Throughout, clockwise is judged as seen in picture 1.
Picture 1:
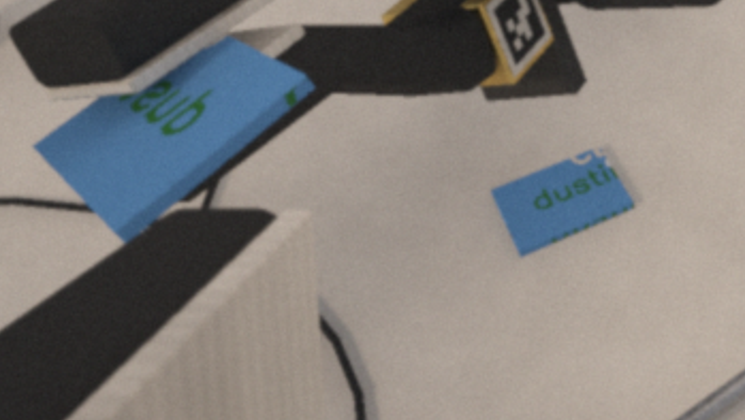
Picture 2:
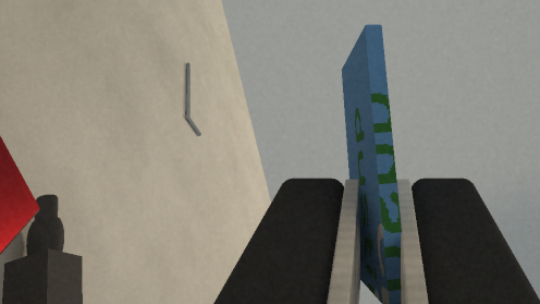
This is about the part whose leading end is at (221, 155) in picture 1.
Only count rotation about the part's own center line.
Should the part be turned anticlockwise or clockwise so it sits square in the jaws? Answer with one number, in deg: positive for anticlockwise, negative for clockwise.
-11
